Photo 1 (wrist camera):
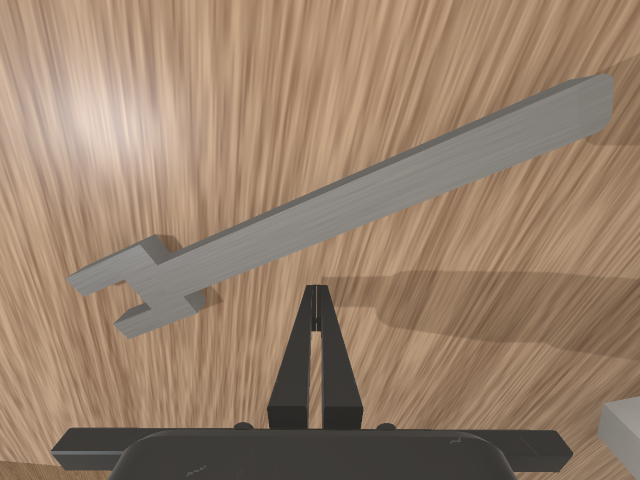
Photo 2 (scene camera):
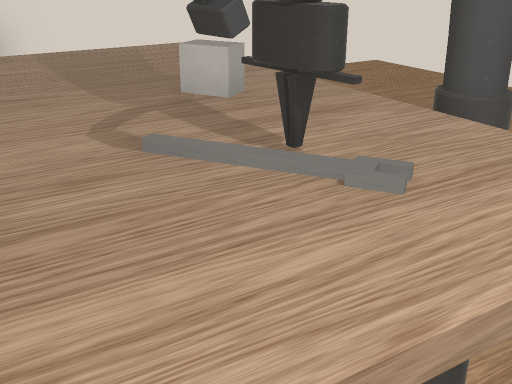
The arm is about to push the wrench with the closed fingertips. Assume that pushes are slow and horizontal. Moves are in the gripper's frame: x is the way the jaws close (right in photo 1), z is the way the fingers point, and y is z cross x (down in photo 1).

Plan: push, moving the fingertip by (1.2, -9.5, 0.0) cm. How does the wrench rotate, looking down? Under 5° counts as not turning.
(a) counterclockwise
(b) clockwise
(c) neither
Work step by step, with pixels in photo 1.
The push goes from (316, 291) to (353, 73).
In photo 1, it goes mostly up.
The center of mass is at (286, 228).
The push's line passes right of the center of mass.
Pushing up, right of the center of mass, turns it counterclockwise.
Answer: a

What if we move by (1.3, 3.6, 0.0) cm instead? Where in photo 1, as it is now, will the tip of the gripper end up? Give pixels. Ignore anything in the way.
(338, 342)
